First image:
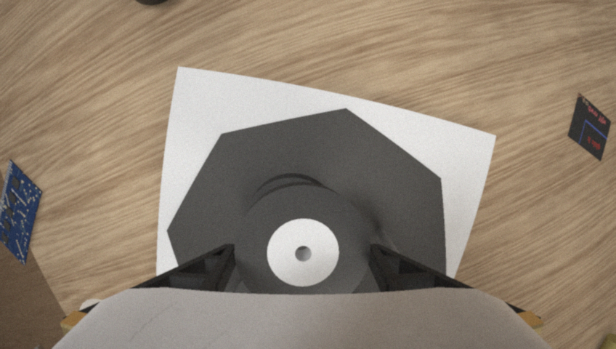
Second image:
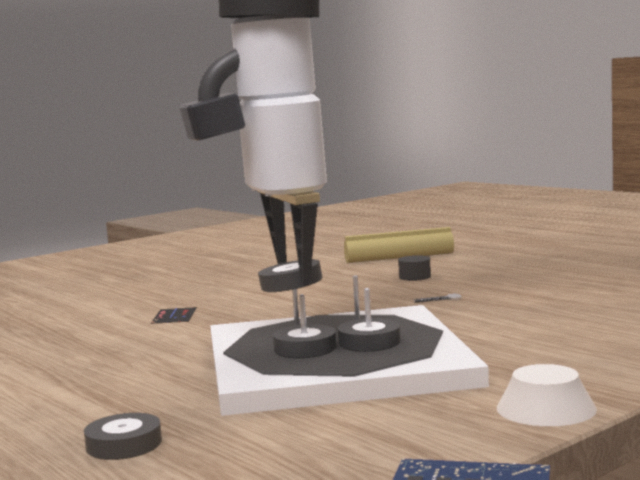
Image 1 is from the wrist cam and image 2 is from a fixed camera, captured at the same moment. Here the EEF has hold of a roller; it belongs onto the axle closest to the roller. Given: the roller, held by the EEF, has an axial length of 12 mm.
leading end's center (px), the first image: [301, 243]
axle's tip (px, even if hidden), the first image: [289, 247]
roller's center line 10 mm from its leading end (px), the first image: [302, 251]
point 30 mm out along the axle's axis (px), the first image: [285, 288]
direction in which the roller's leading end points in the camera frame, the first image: [-0.06, -0.07, 1.00]
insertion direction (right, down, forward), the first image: [0.00, -0.18, 0.98]
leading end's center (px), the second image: [292, 284]
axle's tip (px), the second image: [301, 294]
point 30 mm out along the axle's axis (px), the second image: [298, 251]
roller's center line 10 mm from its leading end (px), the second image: [289, 269]
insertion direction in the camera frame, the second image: [0.06, 0.98, 0.17]
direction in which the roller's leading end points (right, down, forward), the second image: [0.19, 0.97, 0.15]
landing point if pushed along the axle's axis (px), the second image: [292, 294]
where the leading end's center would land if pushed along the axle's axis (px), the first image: [301, 235]
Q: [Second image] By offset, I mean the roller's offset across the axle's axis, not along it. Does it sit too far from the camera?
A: Yes.
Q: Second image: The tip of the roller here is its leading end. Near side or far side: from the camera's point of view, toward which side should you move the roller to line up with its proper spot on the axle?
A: Near side
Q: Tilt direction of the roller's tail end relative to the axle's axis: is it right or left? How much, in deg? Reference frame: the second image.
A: 7° left
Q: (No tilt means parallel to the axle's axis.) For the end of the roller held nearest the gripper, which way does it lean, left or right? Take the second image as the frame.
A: left
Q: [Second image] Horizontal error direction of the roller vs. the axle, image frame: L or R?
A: L
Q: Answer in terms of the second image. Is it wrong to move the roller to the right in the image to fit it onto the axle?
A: No
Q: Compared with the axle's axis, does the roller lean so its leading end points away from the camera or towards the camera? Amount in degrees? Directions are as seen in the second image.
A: 1° towards
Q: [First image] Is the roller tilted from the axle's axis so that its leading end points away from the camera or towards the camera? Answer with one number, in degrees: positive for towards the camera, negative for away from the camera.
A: -7
